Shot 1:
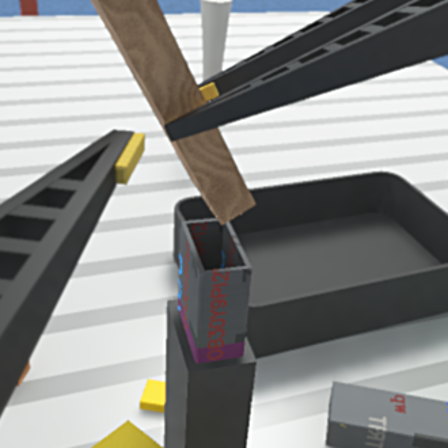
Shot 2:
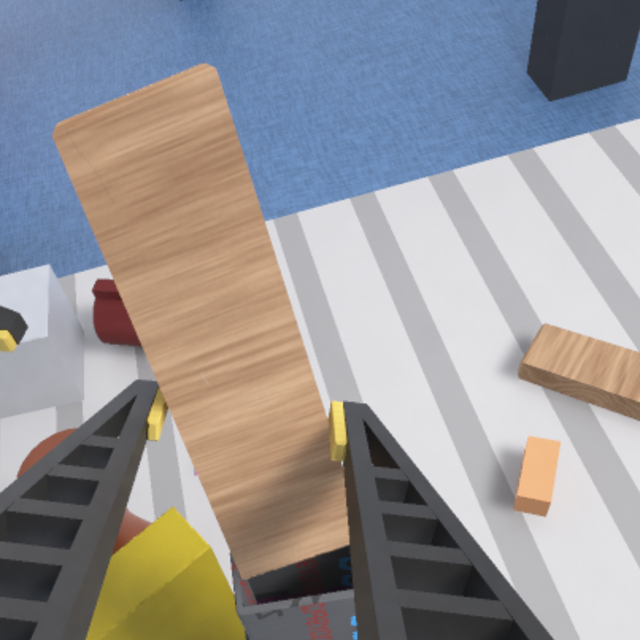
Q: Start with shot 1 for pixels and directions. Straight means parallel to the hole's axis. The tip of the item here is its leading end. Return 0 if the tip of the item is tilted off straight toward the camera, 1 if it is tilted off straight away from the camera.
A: 1
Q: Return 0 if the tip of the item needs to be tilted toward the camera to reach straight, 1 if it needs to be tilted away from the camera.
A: 0
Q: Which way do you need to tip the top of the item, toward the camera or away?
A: away
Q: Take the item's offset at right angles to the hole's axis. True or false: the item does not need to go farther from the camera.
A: True
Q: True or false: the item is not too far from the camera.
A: False
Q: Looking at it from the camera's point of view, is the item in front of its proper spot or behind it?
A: behind
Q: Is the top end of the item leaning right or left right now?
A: Left
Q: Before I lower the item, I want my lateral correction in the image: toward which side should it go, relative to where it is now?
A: The left.
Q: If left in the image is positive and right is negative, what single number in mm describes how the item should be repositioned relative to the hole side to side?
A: +1.7 mm
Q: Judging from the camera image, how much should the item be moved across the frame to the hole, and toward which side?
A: 1.7 mm toward the left
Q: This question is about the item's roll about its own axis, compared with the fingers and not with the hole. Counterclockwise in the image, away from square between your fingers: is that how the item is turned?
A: Yes
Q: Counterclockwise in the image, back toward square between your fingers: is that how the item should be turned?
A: No
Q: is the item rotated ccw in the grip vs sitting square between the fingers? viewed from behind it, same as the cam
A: yes
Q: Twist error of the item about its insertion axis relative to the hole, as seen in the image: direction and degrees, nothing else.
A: counterclockwise 7°
